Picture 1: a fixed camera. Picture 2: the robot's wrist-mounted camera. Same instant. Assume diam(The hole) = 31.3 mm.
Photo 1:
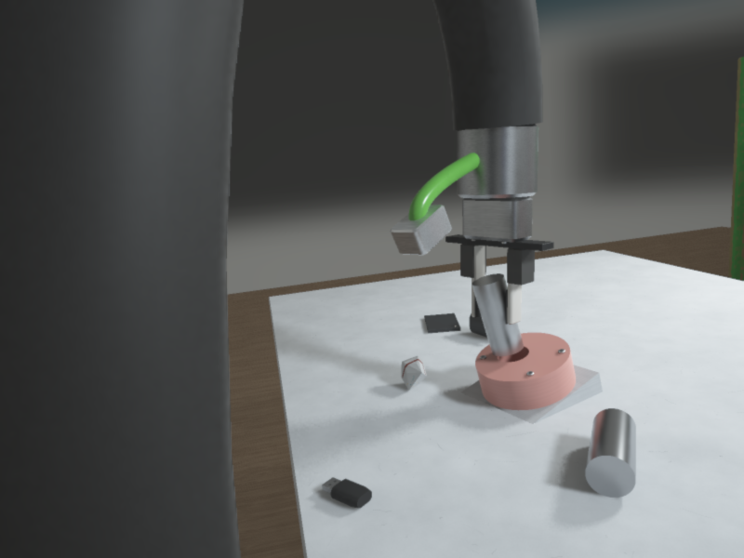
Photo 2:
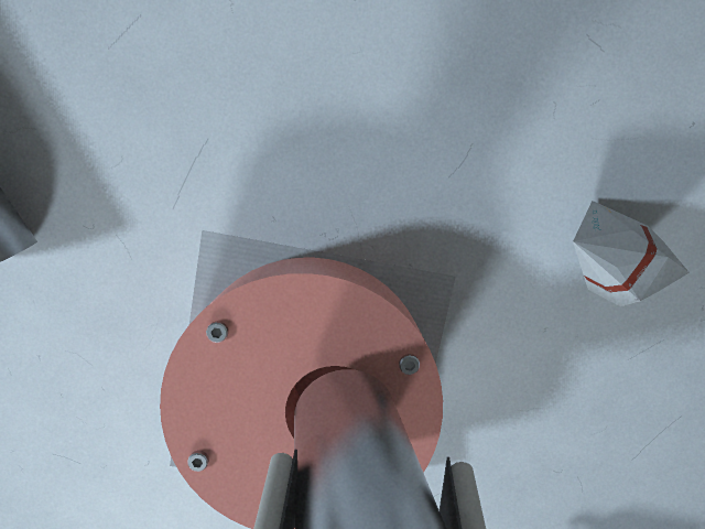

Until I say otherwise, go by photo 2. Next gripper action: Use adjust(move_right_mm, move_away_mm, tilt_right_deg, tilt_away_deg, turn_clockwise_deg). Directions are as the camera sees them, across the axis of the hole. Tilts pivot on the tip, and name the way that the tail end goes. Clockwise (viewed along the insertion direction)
adjust(-3.2, 1.5, -5, -3, 0)

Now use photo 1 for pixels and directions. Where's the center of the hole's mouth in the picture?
[512, 353]

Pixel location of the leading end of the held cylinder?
[507, 349]

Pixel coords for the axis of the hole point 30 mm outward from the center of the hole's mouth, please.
[506, 326]

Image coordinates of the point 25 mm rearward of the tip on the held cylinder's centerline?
[501, 325]

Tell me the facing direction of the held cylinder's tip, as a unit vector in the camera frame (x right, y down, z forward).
[0.31, 0.92, 0.22]

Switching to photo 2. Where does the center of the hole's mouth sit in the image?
[334, 412]

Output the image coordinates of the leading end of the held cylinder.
[345, 416]

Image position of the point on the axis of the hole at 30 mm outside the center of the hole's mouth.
[333, 468]

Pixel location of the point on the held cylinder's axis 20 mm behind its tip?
[353, 455]

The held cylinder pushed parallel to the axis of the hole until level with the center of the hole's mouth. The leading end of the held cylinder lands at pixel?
[345, 408]

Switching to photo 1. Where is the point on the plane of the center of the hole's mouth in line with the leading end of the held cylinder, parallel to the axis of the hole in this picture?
[508, 353]

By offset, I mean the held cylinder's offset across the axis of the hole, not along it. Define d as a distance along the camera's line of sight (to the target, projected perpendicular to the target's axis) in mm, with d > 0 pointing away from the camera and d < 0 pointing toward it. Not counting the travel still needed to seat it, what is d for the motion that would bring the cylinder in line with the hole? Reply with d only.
-0.8
